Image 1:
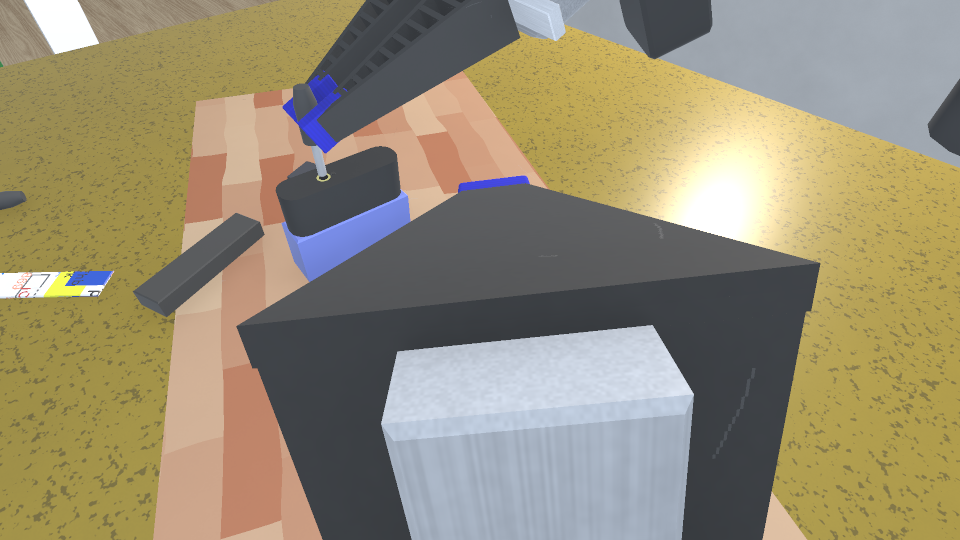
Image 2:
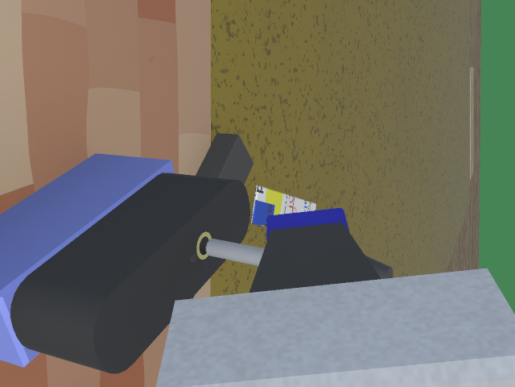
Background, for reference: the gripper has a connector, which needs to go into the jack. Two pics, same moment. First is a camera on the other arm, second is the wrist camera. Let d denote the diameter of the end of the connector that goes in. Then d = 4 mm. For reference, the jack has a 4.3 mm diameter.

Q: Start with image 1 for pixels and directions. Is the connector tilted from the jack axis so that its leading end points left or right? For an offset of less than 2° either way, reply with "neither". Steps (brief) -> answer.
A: Leading end at [322, 175]
30 mm back along its center line: [308, 115]
If it were straight, that would be at [308, 116]
The difference has a component of 0.7 px left
At about 2.44 px/mm, that's 0.7 / 2.44 = 0.3 mm
Its tail end leans asin(0.3 / 30) = 1° that way, so its leading end points right
=> neither
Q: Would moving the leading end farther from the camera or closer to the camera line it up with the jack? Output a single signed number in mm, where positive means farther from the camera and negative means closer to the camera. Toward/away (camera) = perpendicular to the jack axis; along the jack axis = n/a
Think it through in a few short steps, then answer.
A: Image 1: leading end at [322, 175], jack at [323, 177]
Image 2: leading end at [208, 246], jack at [204, 245]
Let g be the gap along the axis, d the offset away from image 1's camera, and s the offset to the right in image 1
s ≈ -0.1 mm
In image 1 it looks 1.0 mm out along the axis: 0.83 g + 0.56 d = 1.0
In image 2 it looks 0.0 mm across the axis (down is positive): 0.95 d + 0.32 s = 0.0
Solving: g = 1.2 mm, d = 0.0 mm
=> 0.0
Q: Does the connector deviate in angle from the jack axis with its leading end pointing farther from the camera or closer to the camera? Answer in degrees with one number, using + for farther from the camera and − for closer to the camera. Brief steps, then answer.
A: If it were straight, the connector would be seen about 56° from end-on
It's seen about 58° from end-on
Its tail end leans 58 - 56 = 2° farther from the camera, so its leading end points closer to the camera
=> -2
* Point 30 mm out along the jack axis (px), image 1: [309, 118]
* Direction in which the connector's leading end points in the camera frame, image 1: [0.01, 0.73, 0.69]
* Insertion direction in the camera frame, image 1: [-0.01, 0.71, 0.71]
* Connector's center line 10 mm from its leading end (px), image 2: [246, 254]
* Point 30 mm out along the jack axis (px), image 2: [324, 265]
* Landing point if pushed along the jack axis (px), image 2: [204, 245]
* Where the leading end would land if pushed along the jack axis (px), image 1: [323, 177]
